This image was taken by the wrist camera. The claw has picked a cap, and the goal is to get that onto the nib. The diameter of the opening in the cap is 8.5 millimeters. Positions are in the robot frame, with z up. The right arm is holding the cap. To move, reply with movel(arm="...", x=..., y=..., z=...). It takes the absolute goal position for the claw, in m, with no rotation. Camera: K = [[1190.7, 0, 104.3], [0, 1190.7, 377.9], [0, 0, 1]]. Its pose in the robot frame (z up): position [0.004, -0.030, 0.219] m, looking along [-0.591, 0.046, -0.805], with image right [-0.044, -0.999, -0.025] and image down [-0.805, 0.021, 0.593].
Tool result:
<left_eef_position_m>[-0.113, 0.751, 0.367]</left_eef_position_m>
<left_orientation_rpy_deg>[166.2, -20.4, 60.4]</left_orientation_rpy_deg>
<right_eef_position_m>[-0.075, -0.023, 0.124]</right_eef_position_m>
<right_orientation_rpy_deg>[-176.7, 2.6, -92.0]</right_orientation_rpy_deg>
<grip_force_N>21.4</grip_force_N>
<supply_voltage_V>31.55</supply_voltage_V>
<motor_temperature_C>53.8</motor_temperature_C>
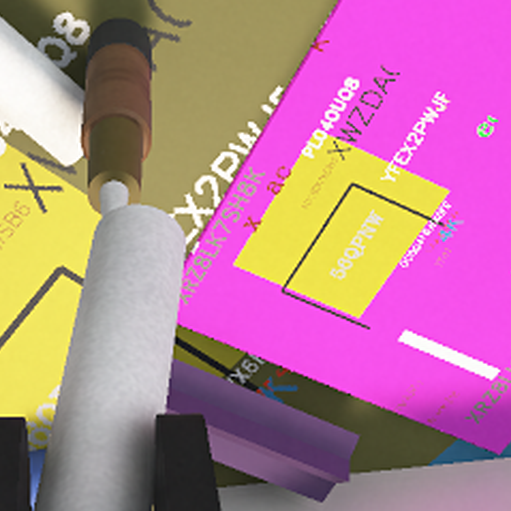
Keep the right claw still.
movel(arm="right", x=-0.075, y=-0.023, z=0.124)
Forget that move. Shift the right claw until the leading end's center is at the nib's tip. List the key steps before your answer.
Now at [-0.075, -0.023, 0.124]
Move by [0.000, 0.003, -0.002]
x: -0.075 + 0.000 = -0.075
y: -0.023 + 0.003 = -0.020
z: 0.124 - 0.002 = 0.122
Answer: movel(arm="right", x=-0.075, y=-0.020, z=0.122)
